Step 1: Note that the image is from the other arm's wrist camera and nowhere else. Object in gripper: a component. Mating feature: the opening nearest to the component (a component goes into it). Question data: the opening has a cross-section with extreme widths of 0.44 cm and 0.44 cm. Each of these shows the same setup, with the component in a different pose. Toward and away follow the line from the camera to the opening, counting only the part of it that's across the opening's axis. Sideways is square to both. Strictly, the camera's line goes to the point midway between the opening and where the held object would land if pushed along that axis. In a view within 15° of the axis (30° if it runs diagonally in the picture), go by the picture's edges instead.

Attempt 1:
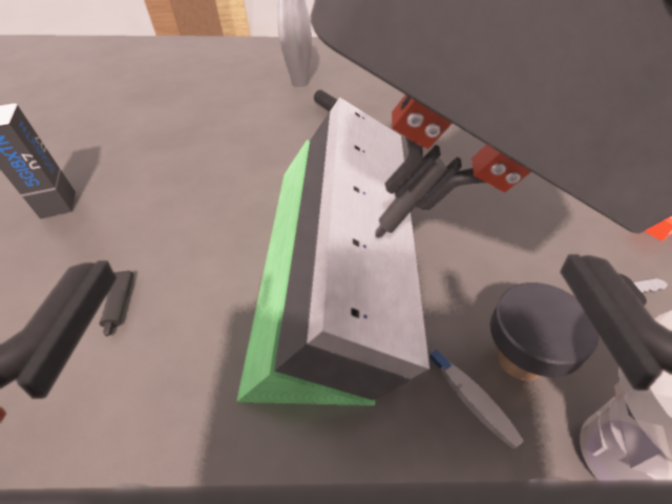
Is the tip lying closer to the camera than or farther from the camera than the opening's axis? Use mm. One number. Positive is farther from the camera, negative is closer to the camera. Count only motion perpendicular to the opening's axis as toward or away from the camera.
3
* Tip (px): (376, 236)
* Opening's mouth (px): (356, 242)
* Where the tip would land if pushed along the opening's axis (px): (365, 247)
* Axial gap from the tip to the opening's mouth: 9 mm

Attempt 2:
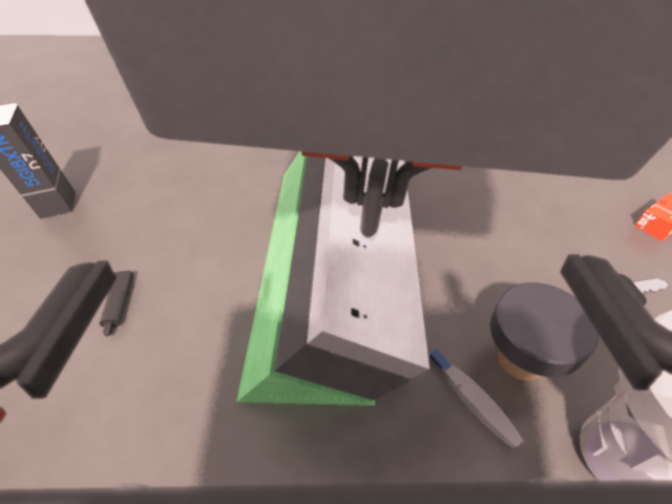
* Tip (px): (367, 236)
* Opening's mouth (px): (356, 242)
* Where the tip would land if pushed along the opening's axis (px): (359, 244)
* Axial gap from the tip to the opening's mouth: 7 mm

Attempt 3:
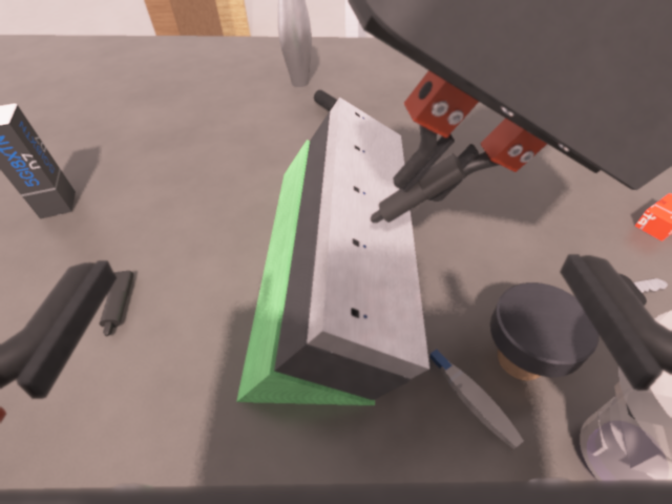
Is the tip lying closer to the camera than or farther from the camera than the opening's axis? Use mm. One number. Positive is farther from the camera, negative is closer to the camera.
-1
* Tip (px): (371, 220)
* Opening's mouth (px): (356, 242)
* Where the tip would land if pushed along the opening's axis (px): (351, 240)
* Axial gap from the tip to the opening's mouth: 16 mm

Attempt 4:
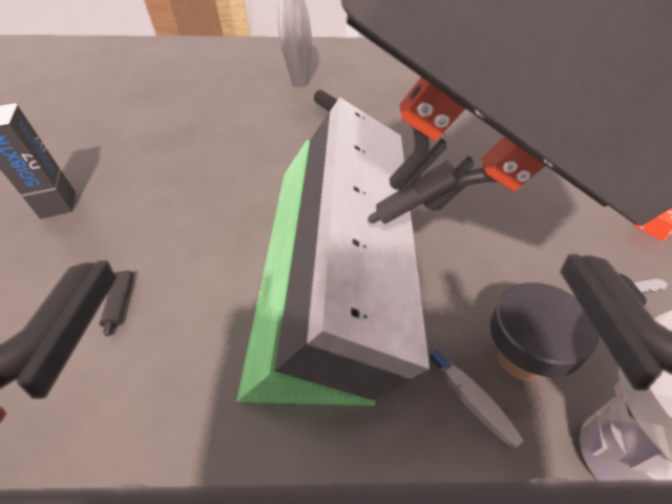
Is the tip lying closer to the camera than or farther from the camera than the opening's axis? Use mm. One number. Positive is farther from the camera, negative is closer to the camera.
5
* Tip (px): (368, 221)
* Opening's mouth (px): (356, 242)
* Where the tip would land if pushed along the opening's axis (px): (355, 234)
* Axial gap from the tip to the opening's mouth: 11 mm
